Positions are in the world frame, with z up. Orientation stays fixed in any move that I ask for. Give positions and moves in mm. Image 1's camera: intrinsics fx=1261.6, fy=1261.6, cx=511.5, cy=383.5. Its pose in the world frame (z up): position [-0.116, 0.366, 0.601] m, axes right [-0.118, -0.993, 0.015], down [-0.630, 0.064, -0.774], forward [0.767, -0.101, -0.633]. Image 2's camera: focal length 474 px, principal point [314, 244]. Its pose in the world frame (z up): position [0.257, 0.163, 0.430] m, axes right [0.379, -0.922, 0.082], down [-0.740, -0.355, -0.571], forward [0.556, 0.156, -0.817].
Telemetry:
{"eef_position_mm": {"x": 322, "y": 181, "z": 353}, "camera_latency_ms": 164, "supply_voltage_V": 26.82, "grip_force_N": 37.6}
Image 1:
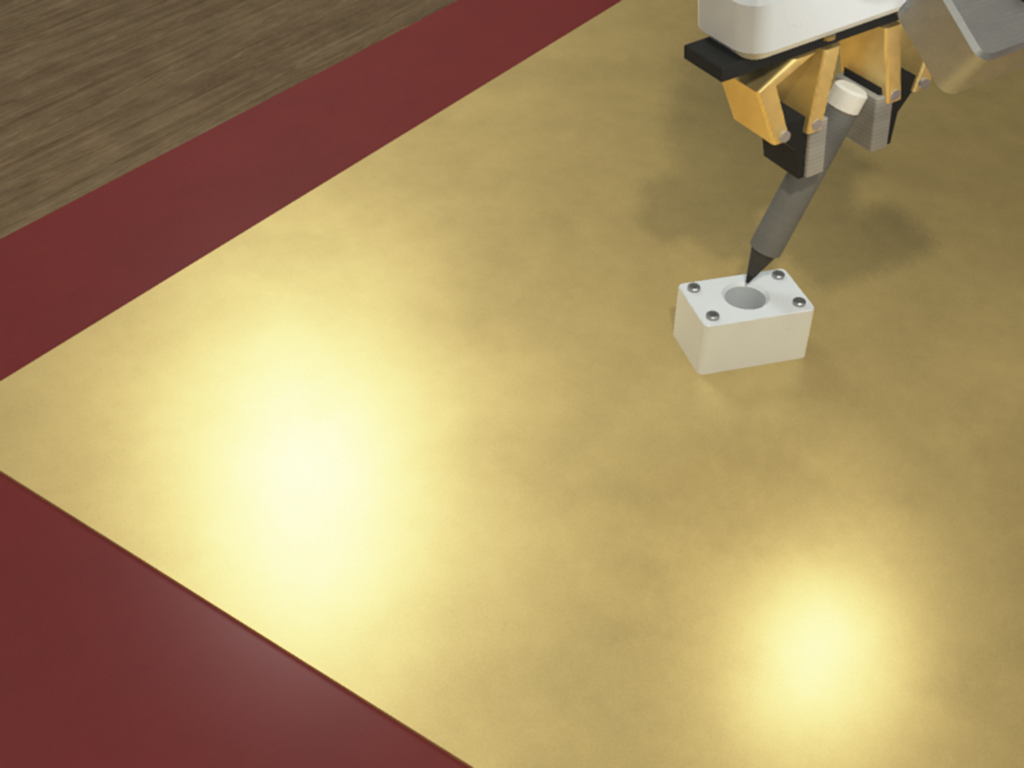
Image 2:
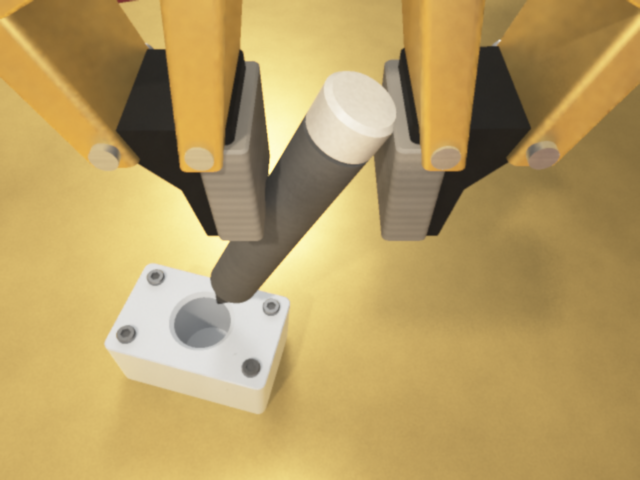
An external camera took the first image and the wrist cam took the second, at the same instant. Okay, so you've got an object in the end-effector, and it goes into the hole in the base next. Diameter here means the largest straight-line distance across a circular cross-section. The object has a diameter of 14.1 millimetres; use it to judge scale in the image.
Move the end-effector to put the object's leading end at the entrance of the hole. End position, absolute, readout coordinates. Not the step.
{"x": 315, "y": 183, "z": 351}
